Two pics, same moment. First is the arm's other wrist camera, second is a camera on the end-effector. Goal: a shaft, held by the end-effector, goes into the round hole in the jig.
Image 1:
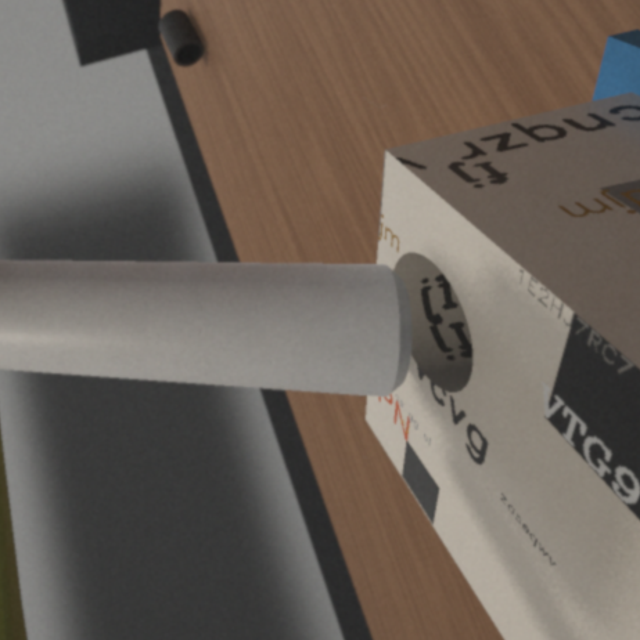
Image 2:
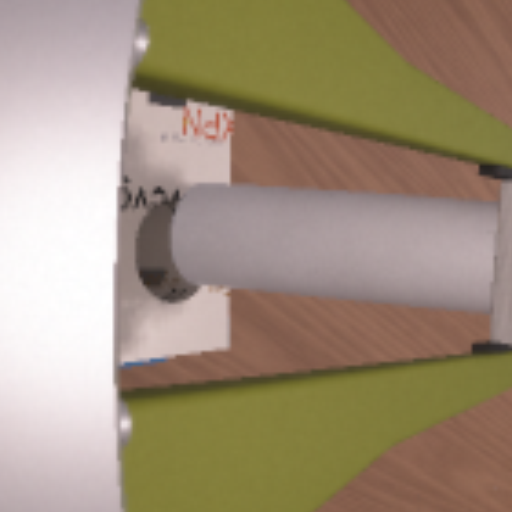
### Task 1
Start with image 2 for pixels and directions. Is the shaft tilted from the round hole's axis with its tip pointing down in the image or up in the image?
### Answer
Up
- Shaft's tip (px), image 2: [192, 232]
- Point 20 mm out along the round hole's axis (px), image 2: [232, 251]
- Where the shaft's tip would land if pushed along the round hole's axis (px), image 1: [416, 327]
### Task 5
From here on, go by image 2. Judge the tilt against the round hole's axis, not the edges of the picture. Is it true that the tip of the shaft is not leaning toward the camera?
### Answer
No
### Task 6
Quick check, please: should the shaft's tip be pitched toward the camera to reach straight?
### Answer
No
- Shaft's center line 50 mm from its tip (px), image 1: [93, 318]
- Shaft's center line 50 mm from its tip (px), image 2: [397, 249]
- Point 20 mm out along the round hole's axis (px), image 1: [296, 346]
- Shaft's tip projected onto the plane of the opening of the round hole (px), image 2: [184, 232]
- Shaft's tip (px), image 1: [397, 330]
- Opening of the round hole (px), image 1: [428, 321]
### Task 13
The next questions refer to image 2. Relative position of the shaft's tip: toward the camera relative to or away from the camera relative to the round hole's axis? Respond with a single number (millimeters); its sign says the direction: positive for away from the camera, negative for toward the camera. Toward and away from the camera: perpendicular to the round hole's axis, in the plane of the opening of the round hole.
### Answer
3.0
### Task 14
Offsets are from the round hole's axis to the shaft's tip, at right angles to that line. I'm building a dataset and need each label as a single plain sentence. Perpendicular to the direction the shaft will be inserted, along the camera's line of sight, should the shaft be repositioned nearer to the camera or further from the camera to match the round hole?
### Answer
It should be repositioned nearer to the camera.
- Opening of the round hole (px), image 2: [174, 250]
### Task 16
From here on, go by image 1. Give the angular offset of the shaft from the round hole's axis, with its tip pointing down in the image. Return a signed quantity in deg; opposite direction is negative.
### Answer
15
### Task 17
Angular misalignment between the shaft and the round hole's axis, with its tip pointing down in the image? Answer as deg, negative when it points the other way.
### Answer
15
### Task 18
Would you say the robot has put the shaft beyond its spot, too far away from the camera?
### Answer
Yes
